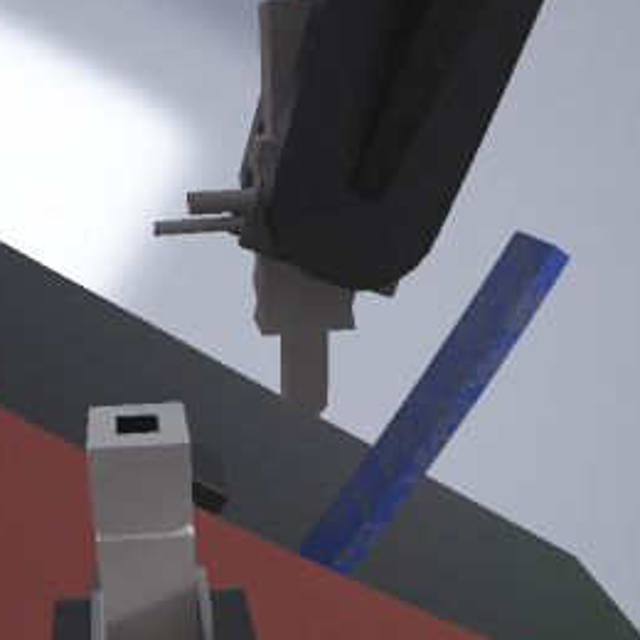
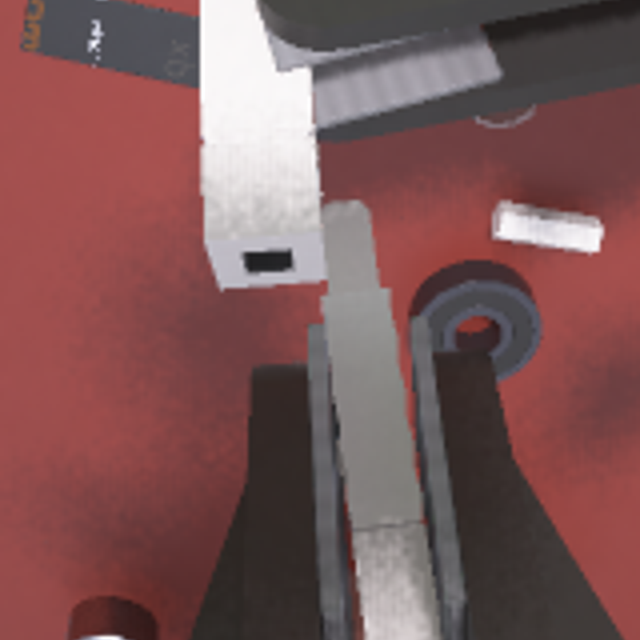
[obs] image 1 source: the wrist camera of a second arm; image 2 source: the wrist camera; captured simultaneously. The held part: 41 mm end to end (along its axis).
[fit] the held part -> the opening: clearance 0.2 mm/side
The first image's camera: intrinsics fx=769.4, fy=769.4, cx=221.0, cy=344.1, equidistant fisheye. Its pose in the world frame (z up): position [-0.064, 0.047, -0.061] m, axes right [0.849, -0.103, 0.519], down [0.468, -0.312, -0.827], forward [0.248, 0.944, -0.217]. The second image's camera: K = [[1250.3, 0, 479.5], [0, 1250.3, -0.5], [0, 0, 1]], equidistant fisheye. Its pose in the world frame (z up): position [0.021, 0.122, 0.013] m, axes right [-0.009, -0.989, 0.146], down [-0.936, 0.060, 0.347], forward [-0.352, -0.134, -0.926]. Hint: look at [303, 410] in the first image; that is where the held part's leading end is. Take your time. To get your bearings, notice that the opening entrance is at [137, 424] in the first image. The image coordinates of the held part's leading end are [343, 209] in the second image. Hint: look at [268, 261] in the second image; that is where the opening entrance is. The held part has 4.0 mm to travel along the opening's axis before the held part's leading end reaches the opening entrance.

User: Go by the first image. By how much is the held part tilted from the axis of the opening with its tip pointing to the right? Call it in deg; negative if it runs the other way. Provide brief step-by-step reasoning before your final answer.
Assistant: Tip at [303, 410]
30 mm back along its center line: [300, 120]
If it were straight, that would be at [308, 120]
The difference has a component of 8.8 px to the left
At about 10.44 px/mm, that's 8.8 / 10.44 = 0.8 mm
Its tail end leans asin(0.8 / 30) = 2° that way, so its tip points to the right
Final answer: 2
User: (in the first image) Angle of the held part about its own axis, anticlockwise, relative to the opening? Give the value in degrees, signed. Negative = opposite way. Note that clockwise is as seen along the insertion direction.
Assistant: -1
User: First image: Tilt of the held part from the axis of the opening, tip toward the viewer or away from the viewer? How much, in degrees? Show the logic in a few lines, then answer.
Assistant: Tip at [303, 410]
30 mm back along its center line: [300, 120]
If it were straight, that would be at [308, 120]
The difference has a component of 1.2 px toward the viewer
At about 1.31 px/mm, that's 1.2 / 1.31 = 0.9 mm
Its tail end leans asin(0.9 / 30) = 2° that way, so its tip points away from the viewer
Final answer: away, 2°
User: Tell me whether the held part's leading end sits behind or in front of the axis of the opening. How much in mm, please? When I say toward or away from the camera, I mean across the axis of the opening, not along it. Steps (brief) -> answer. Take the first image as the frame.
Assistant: The first image: tip at [303, 410], opening at [137, 424]
The second image: tip at [343, 209], opening at [268, 261]
Let g be the gap along the axis, d the offset away from the first image's camera, and s the offset to the right in the first image
s ≈ 18.4 mm
In the first image it looks 0.3 mm out along the axis: 0.91 g + 0.41 d - 0.05 s = 0.3
In the second image it looks 6.7 mm across the axis (right is positive): -1.0 d + 0.04 s = 6.7
Solving: g = 4.0 mm, d = -6.0 mm
Final answer: in front, 6.0 mm
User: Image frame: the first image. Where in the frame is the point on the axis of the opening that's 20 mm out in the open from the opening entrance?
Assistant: [127, 252]
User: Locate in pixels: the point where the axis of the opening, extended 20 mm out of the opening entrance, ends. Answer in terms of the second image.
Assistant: [282, 453]
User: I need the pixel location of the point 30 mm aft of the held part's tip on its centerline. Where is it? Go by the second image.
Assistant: [390, 553]
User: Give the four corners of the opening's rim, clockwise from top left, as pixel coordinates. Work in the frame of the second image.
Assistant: [243, 253], [289, 250], [293, 269], [248, 273]
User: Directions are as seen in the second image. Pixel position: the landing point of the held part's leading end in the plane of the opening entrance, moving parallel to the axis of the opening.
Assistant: [339, 168]
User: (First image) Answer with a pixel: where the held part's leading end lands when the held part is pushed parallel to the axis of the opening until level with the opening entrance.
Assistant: [302, 444]
